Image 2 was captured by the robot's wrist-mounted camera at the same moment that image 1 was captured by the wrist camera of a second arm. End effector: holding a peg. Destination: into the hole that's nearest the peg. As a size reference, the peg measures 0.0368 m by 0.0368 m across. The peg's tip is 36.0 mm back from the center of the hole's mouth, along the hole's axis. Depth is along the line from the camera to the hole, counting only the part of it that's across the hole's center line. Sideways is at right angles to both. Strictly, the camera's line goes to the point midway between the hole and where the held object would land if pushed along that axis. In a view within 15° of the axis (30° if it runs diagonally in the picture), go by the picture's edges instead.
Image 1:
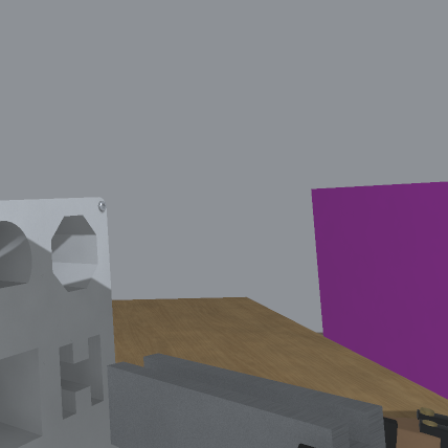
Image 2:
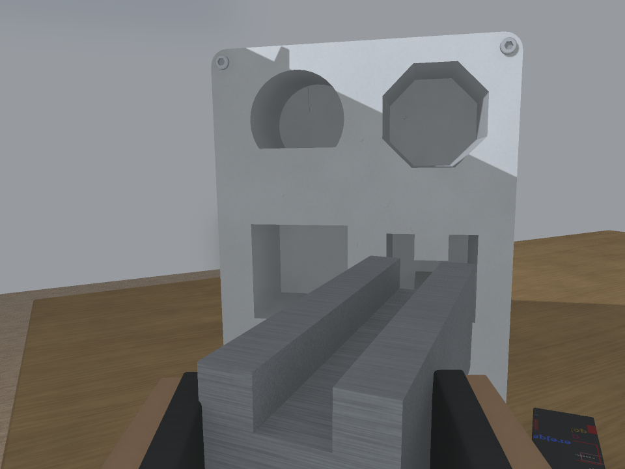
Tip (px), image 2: [419, 310]
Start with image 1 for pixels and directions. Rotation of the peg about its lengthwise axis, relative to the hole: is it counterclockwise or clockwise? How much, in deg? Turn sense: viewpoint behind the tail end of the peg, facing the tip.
Clockwise, 1°
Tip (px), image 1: [135, 396]
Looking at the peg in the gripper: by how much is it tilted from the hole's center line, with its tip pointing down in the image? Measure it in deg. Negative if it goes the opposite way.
-4
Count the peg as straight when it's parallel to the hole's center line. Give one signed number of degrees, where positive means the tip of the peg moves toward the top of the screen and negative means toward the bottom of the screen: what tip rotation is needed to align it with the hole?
-4
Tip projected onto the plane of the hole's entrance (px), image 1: [77, 382]
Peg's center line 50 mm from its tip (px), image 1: [224, 425]
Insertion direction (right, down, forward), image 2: [0.21, -0.16, 0.97]
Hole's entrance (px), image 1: [82, 375]
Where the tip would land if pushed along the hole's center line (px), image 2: [419, 285]
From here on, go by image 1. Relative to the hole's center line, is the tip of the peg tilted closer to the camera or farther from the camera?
Farther
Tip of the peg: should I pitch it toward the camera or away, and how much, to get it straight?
Toward, 10°
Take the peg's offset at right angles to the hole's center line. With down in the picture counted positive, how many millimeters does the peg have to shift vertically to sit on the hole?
-4.6 mm
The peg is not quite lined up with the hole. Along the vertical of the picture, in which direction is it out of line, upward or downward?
Downward
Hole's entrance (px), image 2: [430, 278]
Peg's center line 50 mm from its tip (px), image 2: [380, 362]
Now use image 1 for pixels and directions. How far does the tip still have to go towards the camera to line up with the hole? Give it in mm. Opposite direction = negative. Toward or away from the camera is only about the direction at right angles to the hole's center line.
-2.9
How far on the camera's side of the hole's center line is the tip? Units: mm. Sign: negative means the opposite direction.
2.9
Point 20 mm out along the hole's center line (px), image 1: [112, 381]
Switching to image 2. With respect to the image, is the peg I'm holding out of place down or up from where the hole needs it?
down
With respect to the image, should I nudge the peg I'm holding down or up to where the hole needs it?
up
